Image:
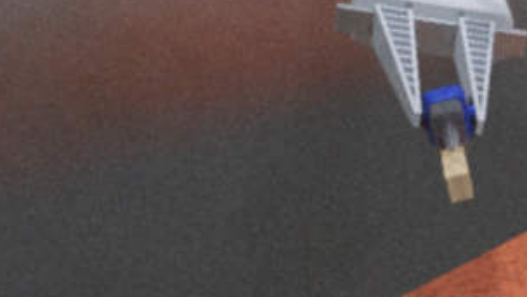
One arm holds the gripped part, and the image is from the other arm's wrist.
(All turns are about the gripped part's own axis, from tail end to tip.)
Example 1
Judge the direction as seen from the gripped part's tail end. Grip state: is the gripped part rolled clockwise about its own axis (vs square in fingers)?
yes
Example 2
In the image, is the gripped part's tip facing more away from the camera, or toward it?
toward
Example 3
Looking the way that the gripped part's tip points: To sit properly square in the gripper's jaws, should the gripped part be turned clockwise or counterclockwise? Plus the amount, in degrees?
22° counterclockwise
